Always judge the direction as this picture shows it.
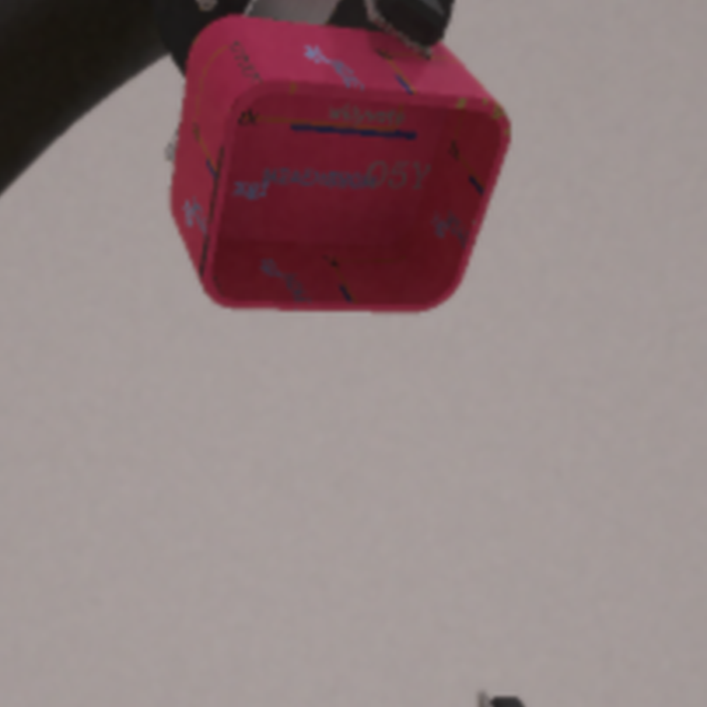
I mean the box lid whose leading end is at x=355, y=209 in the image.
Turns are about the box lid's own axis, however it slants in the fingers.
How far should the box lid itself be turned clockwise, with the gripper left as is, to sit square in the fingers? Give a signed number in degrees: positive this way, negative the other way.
21
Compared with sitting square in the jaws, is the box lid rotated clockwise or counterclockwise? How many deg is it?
Counterclockwise, 21 degrees
